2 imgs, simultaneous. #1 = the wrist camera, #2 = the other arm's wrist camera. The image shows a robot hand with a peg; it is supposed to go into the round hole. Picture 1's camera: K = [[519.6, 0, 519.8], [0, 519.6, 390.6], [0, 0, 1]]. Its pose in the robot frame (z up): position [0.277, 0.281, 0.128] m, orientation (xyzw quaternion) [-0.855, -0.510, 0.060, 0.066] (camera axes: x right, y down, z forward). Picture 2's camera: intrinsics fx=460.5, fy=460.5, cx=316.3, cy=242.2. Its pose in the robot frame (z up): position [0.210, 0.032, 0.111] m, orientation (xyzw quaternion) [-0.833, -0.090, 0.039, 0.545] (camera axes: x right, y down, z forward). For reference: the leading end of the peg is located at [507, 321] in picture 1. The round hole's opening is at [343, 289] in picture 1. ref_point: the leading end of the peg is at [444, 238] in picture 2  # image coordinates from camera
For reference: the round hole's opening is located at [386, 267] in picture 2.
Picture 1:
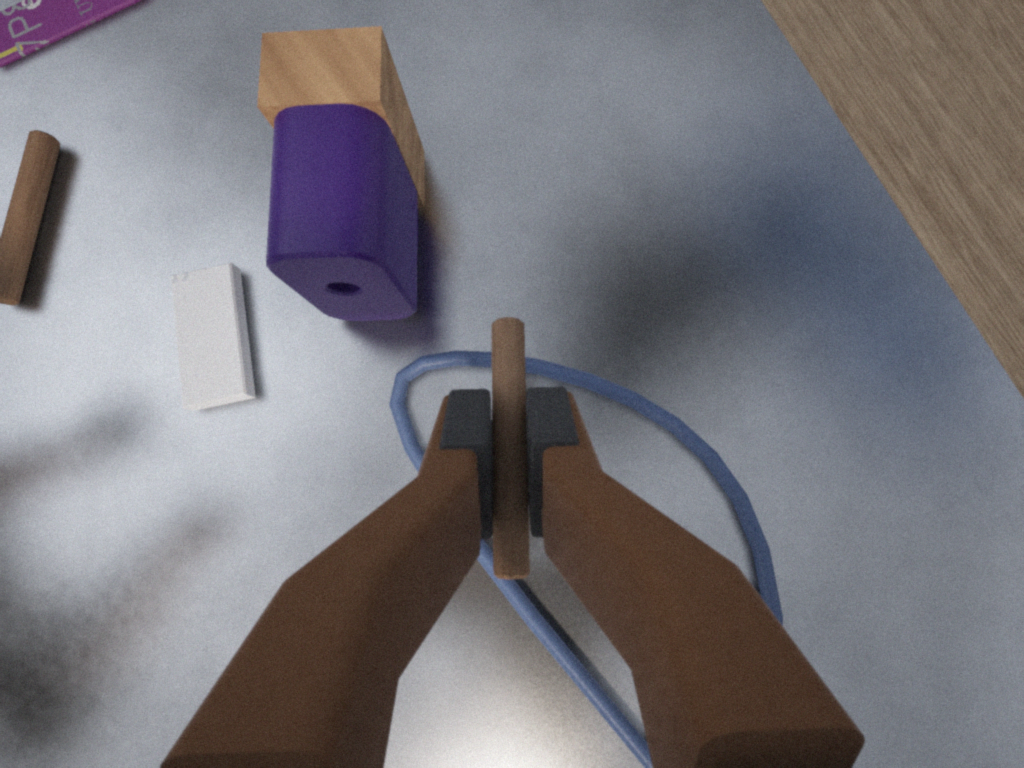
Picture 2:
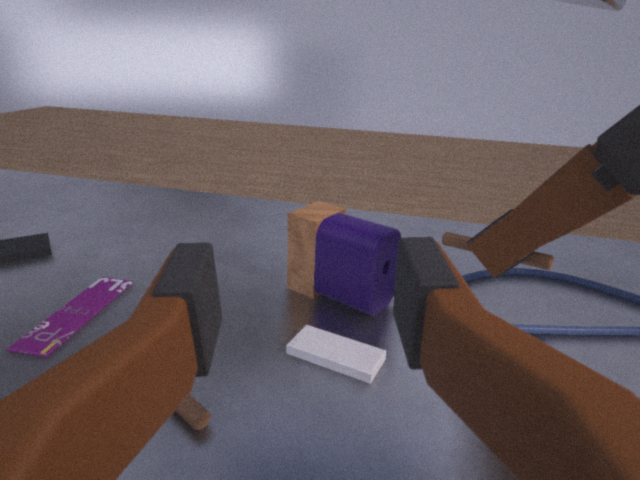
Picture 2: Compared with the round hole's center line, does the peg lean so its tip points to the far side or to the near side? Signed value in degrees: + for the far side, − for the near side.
1.7

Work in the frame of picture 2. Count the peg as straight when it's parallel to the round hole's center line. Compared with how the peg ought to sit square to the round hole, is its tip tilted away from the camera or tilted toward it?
Away from the camera

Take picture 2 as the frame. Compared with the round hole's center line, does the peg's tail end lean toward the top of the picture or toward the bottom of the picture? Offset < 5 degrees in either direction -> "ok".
ok

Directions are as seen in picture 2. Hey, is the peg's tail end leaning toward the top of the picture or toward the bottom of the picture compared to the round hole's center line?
up

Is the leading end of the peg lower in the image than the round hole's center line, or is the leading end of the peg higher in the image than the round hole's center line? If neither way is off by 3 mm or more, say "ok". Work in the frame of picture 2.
higher

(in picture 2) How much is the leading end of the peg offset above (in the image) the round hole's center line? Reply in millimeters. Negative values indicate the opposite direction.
25.6
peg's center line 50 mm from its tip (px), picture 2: [533, 258]

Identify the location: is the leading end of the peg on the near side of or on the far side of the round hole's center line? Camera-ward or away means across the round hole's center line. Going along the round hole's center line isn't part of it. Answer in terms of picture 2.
far side

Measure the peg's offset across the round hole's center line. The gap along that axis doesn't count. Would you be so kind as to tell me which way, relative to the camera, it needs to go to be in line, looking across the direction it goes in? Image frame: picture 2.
Toward the camera
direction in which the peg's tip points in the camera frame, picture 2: [-0.79, -0.23, 0.57]
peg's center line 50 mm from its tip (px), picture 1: [511, 534]
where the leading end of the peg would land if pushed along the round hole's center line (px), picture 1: [506, 271]
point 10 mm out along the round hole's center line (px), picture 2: [403, 273]
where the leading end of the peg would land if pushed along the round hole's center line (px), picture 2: [423, 232]
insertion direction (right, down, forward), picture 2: [-0.79, -0.27, 0.55]
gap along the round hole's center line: 13.0 mm
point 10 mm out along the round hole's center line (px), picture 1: [342, 325]

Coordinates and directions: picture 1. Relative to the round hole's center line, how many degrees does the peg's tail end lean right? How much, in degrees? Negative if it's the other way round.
-1.1

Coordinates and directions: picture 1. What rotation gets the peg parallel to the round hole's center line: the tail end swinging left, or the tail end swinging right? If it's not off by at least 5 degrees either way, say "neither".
neither
